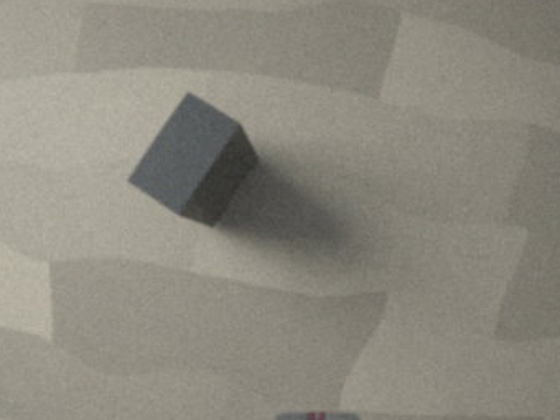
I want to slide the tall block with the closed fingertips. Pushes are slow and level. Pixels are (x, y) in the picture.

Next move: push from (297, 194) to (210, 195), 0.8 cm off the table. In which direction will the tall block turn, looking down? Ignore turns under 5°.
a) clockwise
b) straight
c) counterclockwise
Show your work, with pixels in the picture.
In the picture, it goes mostly left.
The center of mass is at (201, 167). Projected to the push's height, it's at (212, 177).
The push's line passes below the center of mass.
Pushing left, below the center of mass, turns it clockwise.
Answer: a
